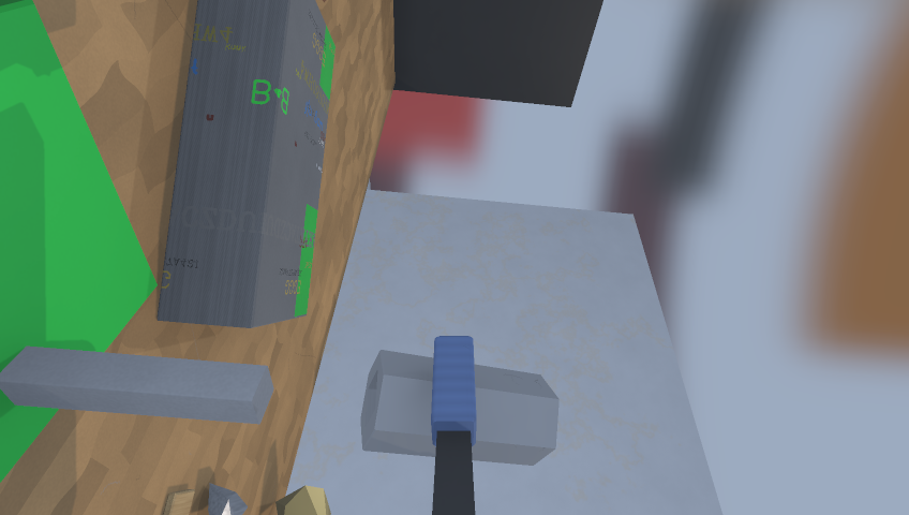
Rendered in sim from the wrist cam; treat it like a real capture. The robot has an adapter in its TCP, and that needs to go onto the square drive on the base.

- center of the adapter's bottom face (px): (371, 398)
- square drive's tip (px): (263, 394)
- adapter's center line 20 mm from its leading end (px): (452, 408)
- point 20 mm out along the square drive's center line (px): (352, 401)
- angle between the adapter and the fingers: 95 degrees
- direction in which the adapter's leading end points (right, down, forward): [-0.93, -0.21, -0.30]
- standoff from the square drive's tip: 24 mm
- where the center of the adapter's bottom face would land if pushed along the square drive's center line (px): (265, 390)
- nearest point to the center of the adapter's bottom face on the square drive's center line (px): (370, 403)

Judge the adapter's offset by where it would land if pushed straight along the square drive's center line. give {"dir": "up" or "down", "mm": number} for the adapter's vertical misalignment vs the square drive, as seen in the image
{"dir": "up", "mm": 1}

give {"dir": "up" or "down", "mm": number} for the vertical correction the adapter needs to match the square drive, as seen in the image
{"dir": "down", "mm": 1}

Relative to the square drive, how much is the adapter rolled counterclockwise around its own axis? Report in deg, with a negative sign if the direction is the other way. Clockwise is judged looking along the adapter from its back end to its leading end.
6

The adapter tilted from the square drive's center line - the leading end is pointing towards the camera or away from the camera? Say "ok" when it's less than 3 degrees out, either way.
towards

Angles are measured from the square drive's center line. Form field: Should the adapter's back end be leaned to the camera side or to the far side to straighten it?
The back end should be leaned 17° to the camera side.

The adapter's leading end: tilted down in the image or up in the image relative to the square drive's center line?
up

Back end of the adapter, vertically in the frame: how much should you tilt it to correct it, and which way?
2°, up
